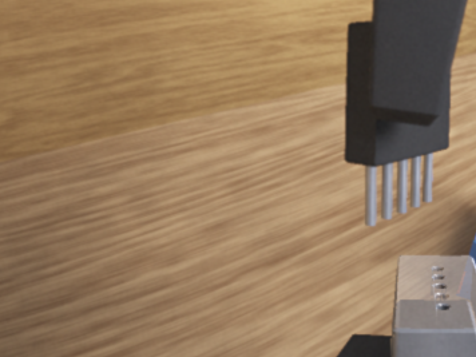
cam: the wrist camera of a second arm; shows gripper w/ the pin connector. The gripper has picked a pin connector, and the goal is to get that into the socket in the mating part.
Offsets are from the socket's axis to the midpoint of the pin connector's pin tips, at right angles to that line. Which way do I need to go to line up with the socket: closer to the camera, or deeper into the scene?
Deeper into the scene.
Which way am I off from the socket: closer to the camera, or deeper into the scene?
Closer to the camera.
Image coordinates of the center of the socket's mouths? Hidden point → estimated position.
[440, 285]
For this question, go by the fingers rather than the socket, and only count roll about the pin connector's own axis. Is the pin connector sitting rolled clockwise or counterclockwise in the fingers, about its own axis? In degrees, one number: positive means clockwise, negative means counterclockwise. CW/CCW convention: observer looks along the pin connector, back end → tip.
31
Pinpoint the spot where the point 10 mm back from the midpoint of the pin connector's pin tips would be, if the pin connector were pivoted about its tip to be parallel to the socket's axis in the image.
[403, 138]
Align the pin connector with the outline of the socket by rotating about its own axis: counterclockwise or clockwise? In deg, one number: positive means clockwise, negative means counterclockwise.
-31
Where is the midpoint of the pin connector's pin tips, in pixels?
[401, 211]
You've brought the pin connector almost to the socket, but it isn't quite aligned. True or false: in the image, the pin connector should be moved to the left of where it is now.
False
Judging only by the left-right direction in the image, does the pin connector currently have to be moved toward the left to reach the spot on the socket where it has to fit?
No
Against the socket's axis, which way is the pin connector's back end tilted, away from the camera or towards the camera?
towards
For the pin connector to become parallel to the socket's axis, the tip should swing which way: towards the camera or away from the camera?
towards
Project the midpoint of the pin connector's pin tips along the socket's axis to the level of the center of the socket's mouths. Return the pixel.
[399, 294]
